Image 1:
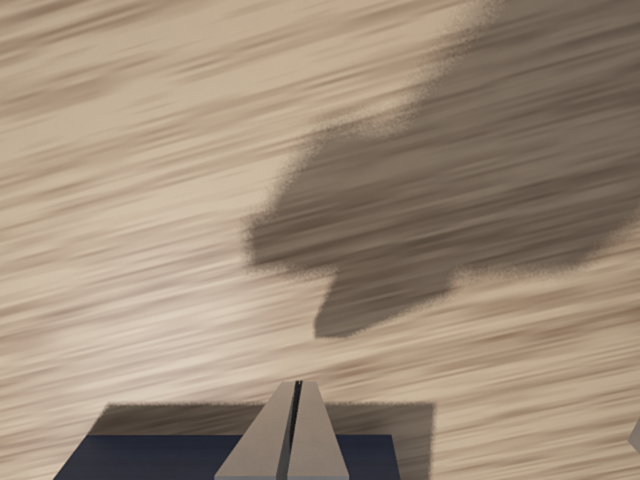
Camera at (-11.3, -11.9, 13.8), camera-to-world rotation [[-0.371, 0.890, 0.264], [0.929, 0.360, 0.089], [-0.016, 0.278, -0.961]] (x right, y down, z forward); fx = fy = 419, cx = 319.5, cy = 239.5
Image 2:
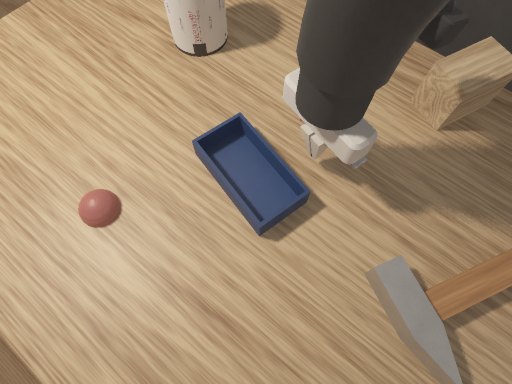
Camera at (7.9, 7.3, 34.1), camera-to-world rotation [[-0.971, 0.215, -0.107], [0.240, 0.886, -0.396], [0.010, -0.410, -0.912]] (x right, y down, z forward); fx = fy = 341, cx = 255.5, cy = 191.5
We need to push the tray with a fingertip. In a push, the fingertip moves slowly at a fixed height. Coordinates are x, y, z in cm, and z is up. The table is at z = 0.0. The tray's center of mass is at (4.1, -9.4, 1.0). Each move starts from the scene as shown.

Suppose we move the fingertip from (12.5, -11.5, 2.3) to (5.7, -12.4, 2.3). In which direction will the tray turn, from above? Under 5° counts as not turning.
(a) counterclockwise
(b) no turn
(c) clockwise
c

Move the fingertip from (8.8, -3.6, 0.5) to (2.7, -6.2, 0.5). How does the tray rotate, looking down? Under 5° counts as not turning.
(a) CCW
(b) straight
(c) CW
a

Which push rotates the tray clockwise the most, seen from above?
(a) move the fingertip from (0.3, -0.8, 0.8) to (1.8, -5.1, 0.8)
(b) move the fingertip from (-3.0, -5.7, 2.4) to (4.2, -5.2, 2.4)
(b)

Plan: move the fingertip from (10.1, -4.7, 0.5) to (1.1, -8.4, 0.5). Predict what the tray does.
It slides, and turns counterclockwise by about 45° (seen from above).

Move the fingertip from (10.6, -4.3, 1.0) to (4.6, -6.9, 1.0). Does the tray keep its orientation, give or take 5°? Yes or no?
No

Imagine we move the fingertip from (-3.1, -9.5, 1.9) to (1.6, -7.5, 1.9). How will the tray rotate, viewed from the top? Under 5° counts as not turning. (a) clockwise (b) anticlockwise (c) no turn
a

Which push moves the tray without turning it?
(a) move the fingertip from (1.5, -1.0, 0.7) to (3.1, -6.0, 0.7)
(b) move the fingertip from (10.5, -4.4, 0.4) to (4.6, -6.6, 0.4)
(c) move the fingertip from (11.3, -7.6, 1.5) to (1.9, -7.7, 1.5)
(a)

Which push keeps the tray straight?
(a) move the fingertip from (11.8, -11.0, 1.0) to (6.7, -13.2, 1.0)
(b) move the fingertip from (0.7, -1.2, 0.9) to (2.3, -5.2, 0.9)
(b)
